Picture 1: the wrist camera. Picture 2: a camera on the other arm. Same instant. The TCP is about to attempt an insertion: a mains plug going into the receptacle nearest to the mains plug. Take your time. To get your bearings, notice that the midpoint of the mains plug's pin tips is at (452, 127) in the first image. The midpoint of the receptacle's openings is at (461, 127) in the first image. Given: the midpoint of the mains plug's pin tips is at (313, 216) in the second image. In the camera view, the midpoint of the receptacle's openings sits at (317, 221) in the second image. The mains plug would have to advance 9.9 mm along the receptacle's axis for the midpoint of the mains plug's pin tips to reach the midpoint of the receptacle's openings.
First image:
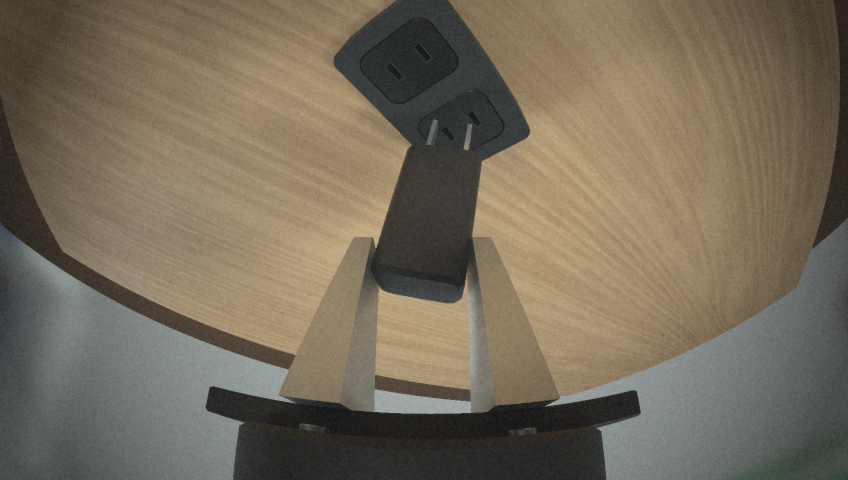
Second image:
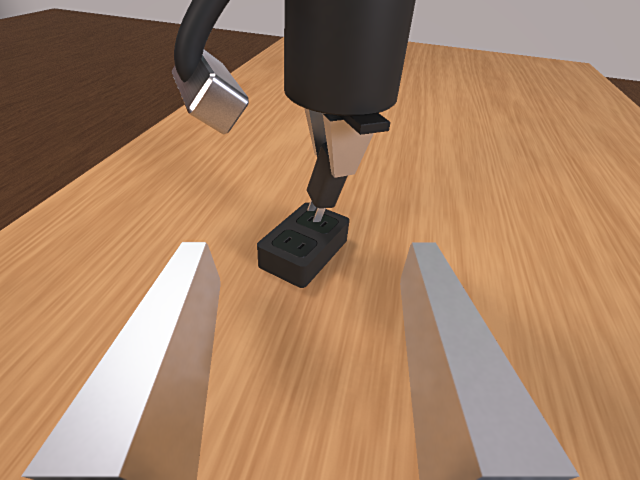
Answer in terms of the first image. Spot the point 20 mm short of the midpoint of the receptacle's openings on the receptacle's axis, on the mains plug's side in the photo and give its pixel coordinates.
(465, 155)
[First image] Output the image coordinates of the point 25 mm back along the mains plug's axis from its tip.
(441, 177)
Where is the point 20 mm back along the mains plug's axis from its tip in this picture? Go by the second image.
(320, 197)
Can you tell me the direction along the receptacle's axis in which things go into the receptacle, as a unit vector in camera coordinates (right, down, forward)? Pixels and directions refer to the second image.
[-0.06, 0.77, 0.63]
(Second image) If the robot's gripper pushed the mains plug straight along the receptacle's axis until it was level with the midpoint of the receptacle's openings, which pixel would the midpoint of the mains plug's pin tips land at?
(313, 225)
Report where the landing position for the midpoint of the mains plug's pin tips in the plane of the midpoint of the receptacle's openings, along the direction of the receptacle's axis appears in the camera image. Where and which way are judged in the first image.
(451, 114)
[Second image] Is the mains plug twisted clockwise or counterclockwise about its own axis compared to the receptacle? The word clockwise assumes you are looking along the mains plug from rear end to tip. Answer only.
Clockwise
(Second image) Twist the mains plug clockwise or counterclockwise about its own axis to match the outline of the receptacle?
Counterclockwise
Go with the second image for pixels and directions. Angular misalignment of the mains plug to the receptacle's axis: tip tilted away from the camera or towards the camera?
Away
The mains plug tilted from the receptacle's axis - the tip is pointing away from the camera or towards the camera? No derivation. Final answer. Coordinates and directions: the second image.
Away
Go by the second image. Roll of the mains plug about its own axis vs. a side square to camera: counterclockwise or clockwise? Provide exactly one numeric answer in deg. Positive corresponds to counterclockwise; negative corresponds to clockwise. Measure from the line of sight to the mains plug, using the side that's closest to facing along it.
+35
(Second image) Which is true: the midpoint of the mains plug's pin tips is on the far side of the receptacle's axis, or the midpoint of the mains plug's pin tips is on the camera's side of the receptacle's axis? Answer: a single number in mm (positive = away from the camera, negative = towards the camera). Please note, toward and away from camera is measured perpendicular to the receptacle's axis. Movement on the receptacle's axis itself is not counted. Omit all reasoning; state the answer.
-6.4
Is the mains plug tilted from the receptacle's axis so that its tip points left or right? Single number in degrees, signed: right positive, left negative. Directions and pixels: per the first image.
+12
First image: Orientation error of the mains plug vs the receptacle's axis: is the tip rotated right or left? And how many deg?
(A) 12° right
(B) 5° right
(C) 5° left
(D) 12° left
A
